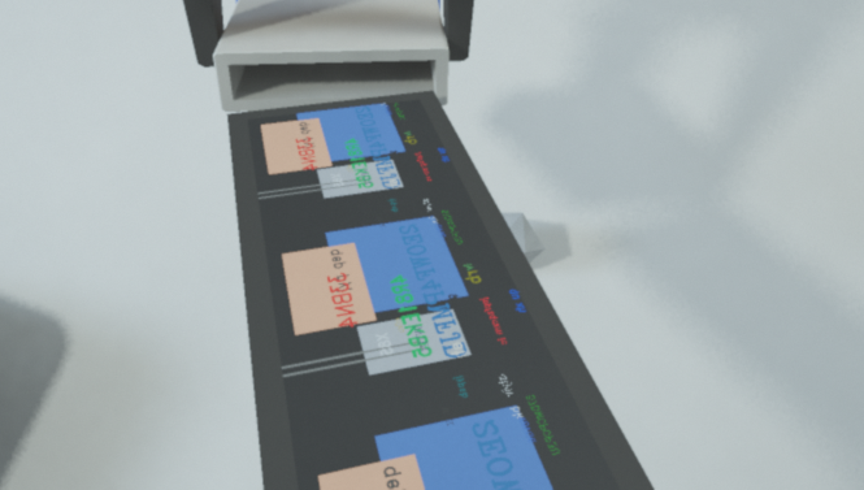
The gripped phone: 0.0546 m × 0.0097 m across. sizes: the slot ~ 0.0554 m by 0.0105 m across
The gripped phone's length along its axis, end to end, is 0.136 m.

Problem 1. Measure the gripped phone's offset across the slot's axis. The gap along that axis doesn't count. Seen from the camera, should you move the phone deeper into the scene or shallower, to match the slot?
Shallower

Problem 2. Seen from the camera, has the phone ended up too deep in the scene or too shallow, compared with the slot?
Too deep

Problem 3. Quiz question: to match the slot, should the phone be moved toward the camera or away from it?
Toward it

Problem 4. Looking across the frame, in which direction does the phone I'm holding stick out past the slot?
To the right.

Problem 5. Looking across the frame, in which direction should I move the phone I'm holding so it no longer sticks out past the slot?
To the left.

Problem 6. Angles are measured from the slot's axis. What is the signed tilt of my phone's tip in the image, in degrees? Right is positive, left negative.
-11°

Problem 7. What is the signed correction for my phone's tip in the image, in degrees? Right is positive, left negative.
11°

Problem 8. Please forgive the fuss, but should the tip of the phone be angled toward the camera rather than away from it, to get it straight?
No
